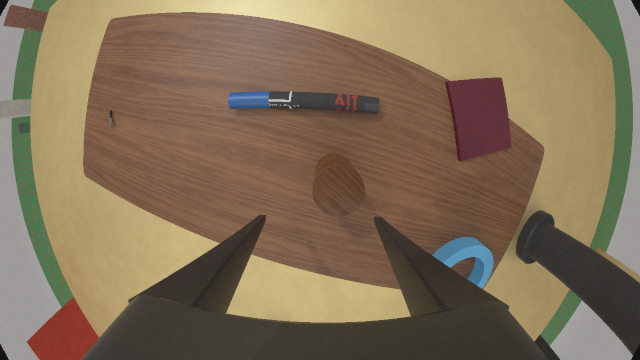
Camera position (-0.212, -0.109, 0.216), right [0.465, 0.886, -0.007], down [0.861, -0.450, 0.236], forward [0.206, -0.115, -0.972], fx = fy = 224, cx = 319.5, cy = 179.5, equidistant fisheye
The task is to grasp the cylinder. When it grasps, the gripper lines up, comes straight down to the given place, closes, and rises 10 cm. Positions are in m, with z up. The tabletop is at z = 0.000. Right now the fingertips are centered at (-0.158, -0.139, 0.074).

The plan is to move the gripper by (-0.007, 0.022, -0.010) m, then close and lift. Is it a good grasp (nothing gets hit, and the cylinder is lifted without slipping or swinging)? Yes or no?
Yes

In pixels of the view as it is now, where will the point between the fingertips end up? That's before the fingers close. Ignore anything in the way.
(342, 191)

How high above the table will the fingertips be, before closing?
0.063 m
